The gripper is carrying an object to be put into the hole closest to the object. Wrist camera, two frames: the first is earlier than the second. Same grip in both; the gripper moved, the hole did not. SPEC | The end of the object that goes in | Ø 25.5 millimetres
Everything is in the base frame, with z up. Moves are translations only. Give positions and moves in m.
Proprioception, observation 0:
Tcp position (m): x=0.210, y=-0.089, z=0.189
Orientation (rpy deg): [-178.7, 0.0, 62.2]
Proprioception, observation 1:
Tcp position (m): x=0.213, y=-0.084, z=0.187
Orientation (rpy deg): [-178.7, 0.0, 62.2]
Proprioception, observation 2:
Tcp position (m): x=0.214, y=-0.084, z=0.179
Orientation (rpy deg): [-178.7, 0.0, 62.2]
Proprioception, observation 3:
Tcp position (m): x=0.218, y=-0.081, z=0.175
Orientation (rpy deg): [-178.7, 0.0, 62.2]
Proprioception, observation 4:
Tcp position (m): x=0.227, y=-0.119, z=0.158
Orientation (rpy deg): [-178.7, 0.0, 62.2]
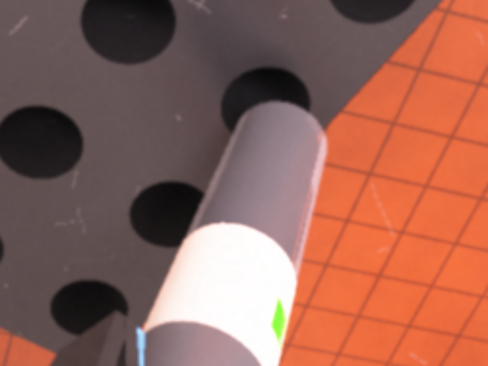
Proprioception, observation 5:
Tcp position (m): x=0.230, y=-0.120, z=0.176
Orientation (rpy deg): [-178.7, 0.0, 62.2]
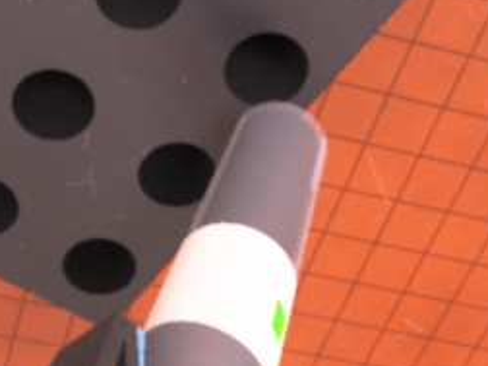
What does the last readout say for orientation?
[-178.7, 0.0, 62.2]
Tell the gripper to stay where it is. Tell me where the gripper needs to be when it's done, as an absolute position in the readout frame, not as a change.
x=0.230, y=-0.120, z=0.176
